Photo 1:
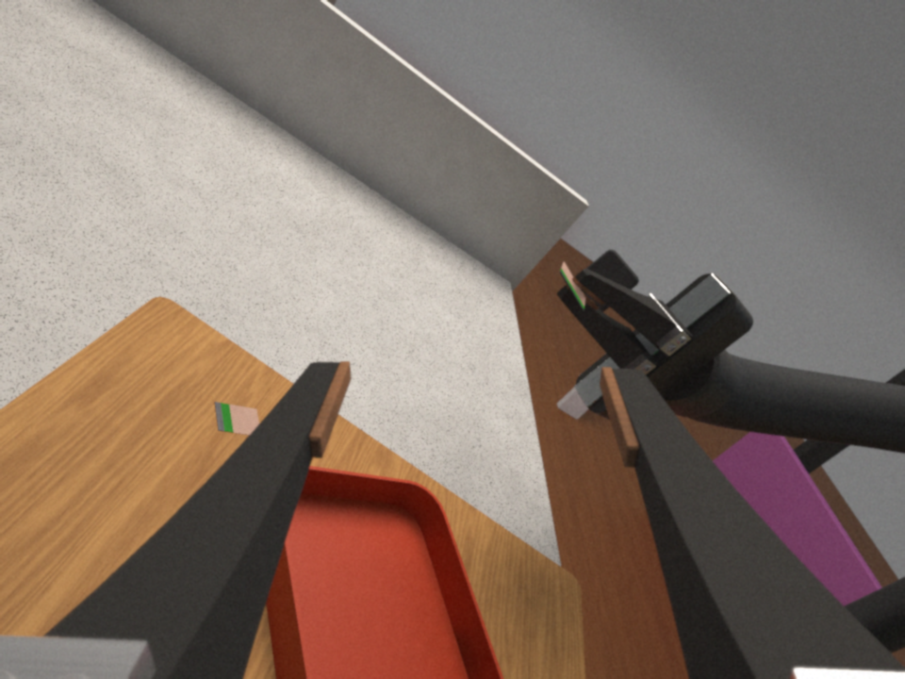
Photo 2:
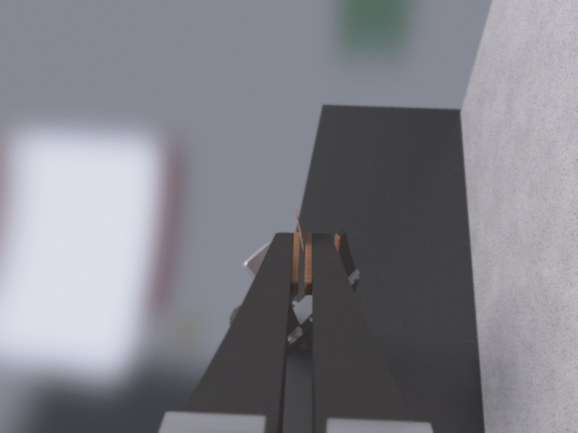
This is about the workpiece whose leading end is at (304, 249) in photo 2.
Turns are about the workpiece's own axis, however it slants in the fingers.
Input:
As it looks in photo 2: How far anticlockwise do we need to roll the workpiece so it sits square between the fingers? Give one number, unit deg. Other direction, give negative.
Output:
-12

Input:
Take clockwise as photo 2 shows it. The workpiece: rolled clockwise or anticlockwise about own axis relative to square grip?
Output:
Anticlockwise

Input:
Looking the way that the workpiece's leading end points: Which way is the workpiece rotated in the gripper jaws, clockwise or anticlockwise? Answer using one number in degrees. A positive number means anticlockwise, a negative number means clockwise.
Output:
12

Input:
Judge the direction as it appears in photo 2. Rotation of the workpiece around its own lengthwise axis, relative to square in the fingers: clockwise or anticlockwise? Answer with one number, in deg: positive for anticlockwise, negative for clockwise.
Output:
12

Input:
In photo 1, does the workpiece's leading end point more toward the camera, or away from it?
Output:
Toward
